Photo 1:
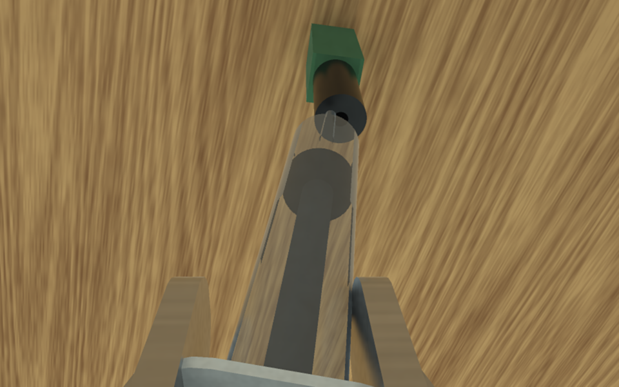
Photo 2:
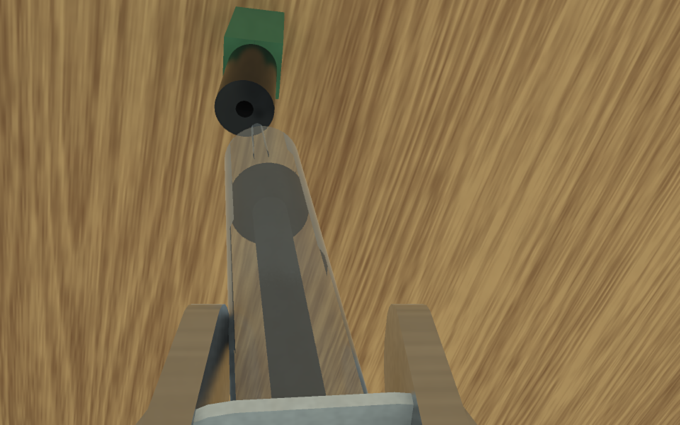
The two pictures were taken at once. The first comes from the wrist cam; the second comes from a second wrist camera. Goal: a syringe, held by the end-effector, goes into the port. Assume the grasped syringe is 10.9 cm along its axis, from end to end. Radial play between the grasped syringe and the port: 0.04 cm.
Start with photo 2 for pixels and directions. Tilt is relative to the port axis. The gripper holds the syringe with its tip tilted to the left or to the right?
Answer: The tip is tilted to the left.

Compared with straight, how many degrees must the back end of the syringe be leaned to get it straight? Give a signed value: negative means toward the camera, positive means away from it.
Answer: +2°

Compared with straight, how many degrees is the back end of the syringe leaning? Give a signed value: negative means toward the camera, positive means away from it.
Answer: -2°

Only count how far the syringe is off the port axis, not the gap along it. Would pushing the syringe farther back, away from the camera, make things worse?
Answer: Yes

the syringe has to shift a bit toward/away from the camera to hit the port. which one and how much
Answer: toward, 2.5 mm
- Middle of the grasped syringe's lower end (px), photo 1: (330, 115)
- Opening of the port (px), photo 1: (340, 119)
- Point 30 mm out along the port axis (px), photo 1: (348, 169)
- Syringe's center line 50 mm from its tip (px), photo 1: (313, 219)
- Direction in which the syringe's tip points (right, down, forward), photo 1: [0.10, -0.52, 0.85]
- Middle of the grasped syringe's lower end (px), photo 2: (257, 128)
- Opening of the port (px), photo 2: (244, 109)
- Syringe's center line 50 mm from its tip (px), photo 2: (274, 240)
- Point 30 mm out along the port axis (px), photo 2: (234, 162)
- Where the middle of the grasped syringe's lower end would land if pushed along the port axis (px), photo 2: (258, 121)
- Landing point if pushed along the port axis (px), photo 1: (329, 108)

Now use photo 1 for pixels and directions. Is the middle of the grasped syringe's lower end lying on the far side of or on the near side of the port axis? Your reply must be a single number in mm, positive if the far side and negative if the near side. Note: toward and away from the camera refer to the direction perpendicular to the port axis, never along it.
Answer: -3.7
